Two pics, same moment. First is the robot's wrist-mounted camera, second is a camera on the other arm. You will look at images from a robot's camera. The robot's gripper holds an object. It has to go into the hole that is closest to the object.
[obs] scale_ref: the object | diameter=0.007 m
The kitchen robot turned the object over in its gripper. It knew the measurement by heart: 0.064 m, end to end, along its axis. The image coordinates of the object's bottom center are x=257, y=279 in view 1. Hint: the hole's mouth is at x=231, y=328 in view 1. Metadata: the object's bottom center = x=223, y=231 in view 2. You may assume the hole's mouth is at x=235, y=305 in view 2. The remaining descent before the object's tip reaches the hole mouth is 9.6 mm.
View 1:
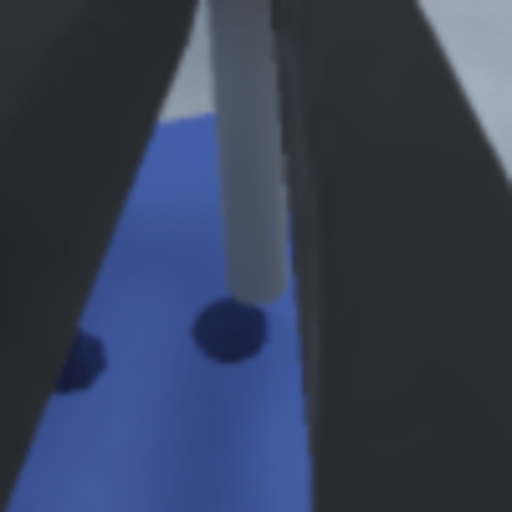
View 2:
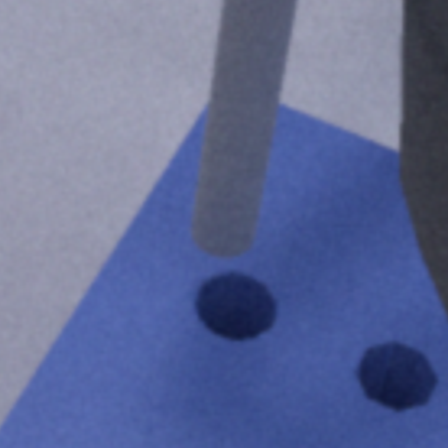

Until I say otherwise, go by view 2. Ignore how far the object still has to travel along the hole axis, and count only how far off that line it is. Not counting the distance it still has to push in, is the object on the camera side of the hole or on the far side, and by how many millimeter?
On the far side, 2 mm.
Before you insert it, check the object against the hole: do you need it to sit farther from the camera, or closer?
Closer
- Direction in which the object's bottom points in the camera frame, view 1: [0.03, 0.80, 0.60]
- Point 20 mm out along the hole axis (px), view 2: x=255, y=190
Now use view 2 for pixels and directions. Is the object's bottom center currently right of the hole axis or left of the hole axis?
Left
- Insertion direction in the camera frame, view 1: [0.03, 0.80, 0.60]
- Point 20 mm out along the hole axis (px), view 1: x=222, y=214
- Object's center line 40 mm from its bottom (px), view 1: x=243, y=17
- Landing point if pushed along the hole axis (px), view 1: x=260, y=332
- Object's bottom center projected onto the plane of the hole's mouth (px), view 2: x=214, y=285
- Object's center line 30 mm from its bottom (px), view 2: x=253, y=40
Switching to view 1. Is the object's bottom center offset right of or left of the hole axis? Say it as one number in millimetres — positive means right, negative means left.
3
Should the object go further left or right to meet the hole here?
left
